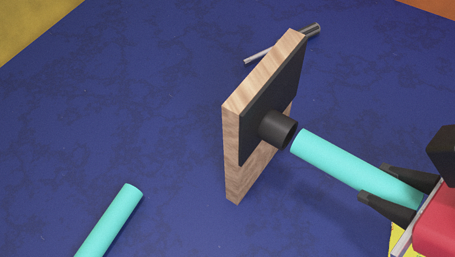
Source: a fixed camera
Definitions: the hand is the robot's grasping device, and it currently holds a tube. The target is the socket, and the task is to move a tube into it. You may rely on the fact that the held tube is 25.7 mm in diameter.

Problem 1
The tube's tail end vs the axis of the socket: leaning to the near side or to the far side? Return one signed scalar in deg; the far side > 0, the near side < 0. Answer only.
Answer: -0.2
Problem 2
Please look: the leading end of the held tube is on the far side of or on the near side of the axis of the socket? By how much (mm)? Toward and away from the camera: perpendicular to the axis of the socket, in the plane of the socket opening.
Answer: Hard to tell from this view: somewhere between 10.0 mm to the near side and 11.0 mm to the far side. I'd look again from closer, or from another side.
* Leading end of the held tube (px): (296, 140)
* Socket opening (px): (289, 136)
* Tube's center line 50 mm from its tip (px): (345, 167)
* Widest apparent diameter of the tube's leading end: 27 px
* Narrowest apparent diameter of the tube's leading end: 5 px
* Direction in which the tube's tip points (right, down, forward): [-0.81, -0.48, 0.33]
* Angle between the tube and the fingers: 23.9°
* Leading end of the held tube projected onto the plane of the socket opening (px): (289, 136)
